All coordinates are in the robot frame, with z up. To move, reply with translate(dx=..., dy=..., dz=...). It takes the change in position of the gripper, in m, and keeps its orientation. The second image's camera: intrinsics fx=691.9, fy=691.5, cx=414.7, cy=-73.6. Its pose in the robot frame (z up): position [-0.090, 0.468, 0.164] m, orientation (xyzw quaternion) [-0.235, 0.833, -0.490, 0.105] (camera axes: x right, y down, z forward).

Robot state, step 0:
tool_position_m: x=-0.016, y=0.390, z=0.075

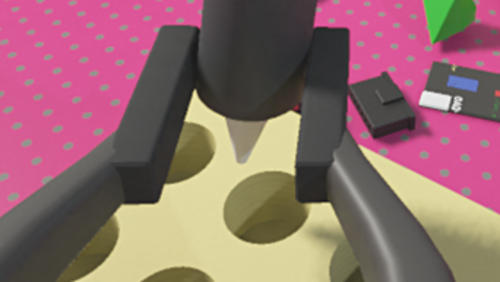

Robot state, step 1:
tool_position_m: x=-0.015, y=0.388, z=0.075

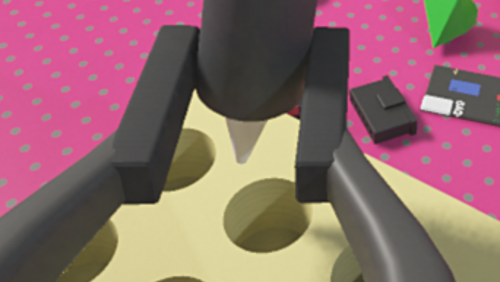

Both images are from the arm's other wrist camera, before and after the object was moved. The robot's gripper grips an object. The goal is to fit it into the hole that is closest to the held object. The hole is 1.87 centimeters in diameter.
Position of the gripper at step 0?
x=-0.016, y=0.390, z=0.075
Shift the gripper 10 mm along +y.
translate(dx=0.000, dy=0.010, dz=0.000)
